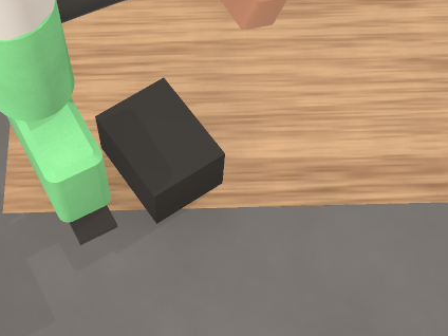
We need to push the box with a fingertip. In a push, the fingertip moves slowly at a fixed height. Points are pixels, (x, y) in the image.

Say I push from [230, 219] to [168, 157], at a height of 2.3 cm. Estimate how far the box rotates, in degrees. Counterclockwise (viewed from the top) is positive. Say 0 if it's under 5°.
0
